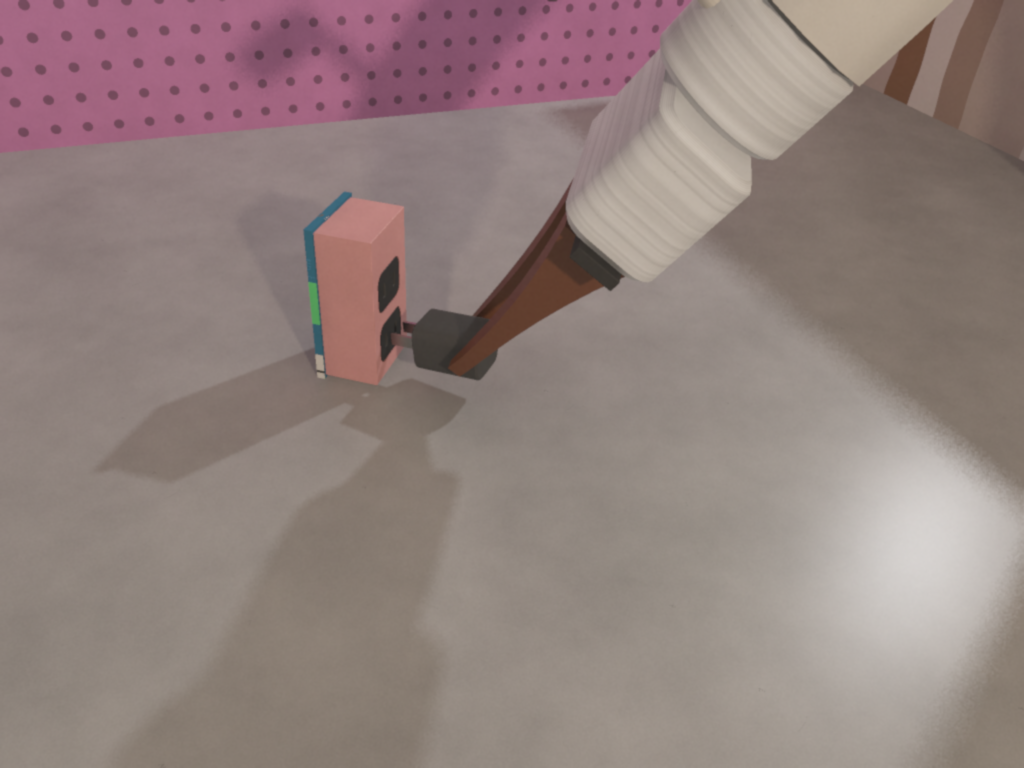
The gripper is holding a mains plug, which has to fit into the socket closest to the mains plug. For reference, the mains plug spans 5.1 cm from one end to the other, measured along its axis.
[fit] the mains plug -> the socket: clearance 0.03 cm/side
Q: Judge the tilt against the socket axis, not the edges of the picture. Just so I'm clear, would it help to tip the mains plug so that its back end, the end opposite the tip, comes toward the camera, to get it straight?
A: No
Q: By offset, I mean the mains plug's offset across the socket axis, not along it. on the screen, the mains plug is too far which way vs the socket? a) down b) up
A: b
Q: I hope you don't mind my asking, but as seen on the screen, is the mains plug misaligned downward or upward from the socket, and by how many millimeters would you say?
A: Upward, 1 mm
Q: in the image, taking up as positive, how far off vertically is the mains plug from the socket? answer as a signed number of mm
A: +1 mm
